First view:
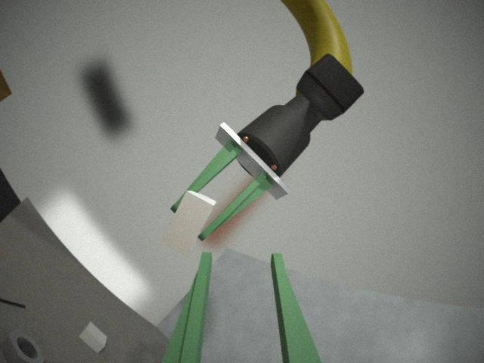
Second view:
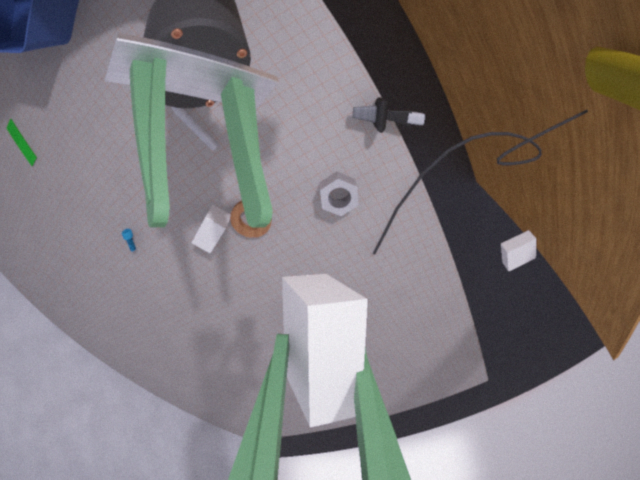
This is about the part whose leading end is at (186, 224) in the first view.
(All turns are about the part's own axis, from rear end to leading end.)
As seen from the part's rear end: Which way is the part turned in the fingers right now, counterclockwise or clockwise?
clockwise

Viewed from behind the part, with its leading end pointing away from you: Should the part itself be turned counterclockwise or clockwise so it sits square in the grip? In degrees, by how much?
counterclockwise, 18 deg
